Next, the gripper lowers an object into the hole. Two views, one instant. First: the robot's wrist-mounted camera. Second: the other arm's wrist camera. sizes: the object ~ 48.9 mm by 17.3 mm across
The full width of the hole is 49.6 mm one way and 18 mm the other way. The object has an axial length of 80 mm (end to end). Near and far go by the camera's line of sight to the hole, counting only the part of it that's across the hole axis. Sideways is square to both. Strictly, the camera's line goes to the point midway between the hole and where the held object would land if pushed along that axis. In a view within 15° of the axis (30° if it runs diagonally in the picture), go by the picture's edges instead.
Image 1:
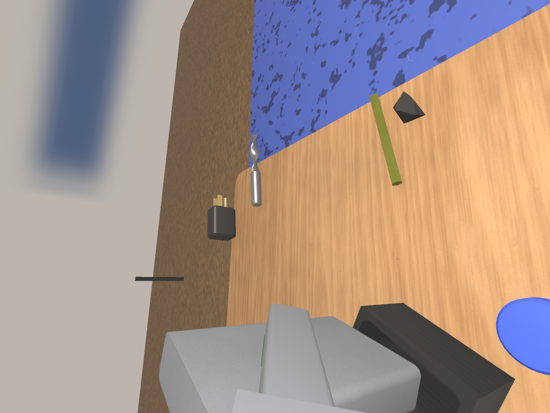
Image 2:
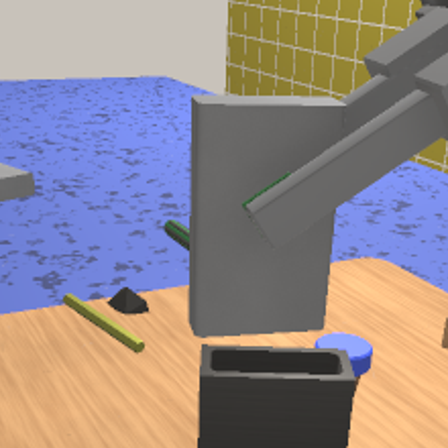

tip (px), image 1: (364, 356)
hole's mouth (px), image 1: (398, 368)
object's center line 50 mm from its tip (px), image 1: (270, 378)
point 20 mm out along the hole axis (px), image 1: (369, 377)
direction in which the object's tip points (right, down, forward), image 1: [0.81, 0.15, 0.56]
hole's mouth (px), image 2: (276, 361)
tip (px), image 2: (256, 324)
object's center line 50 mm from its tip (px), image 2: (263, 191)
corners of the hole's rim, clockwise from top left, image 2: (210, 348), (338, 352), (344, 375), (209, 371)
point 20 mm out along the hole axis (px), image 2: (279, 313)
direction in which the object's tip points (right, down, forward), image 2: [-0.06, 0.89, 0.45]
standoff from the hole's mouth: 14.5 mm
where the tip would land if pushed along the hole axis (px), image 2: (254, 358)
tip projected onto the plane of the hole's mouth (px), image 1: (384, 351)

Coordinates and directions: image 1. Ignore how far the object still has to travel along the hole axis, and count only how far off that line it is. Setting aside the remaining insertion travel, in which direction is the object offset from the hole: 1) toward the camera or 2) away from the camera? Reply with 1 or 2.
2

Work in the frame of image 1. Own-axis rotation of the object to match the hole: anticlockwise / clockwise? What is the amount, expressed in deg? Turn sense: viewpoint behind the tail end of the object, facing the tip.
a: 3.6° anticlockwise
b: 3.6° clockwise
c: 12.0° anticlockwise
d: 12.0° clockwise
d

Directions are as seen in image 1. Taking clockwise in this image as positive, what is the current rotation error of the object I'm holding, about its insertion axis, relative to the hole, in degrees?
-12.0°

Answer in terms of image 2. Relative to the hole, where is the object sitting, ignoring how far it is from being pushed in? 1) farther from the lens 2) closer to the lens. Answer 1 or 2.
1

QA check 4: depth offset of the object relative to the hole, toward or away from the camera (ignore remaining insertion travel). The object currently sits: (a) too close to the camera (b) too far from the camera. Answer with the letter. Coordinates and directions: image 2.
b
